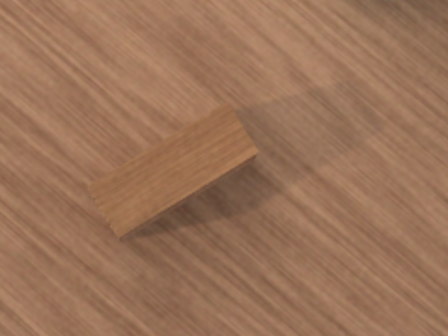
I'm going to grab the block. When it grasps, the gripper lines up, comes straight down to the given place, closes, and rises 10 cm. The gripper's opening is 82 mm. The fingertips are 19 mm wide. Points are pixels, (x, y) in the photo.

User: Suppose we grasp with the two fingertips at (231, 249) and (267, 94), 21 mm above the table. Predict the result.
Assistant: It slips out as the fingers close.
